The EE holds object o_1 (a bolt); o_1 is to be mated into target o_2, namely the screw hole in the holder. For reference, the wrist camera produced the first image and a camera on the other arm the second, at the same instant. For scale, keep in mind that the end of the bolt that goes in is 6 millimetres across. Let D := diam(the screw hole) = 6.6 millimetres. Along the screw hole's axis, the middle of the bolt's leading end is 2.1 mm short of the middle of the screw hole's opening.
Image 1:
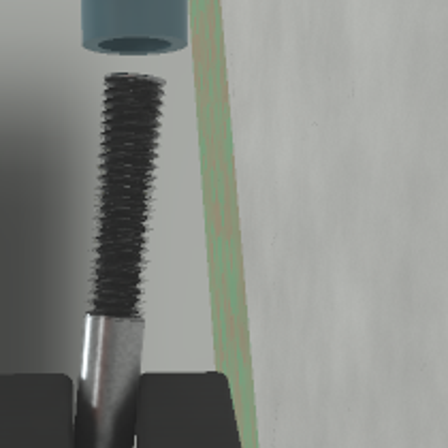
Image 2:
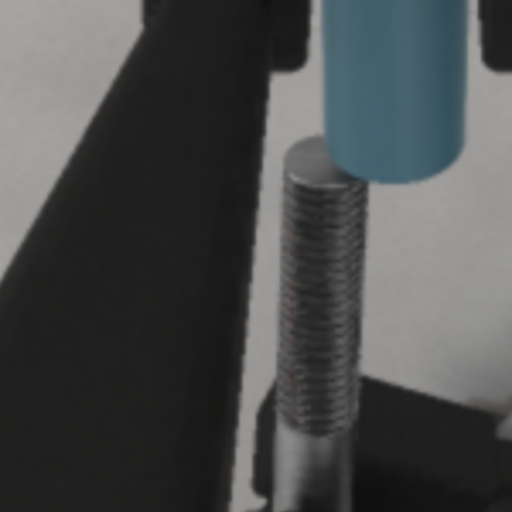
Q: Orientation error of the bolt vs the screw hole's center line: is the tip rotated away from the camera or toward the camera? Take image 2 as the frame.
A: Away
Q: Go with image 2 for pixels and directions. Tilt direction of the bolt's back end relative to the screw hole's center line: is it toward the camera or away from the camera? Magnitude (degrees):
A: 6° toward
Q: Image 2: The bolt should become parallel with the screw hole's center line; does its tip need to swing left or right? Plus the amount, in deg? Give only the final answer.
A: 3° left
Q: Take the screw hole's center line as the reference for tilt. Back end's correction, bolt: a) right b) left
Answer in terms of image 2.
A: a
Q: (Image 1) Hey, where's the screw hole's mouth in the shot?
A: (135, 45)
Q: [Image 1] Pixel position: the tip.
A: (135, 77)
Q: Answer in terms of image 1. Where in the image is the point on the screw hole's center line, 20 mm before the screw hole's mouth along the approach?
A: (137, 271)
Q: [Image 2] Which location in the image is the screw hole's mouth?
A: (394, 136)
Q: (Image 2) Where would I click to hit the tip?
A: (326, 158)
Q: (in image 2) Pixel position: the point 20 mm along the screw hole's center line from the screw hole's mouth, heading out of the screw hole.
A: (394, 348)
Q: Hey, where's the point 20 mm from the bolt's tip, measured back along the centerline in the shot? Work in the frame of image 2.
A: (317, 386)
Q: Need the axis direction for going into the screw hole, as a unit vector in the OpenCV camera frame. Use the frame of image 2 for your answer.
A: [0.01, -0.82, -0.57]
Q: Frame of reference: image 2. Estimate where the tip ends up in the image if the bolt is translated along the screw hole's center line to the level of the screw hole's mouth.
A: (326, 135)
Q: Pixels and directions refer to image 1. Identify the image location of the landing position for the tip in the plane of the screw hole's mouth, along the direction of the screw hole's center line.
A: (135, 54)
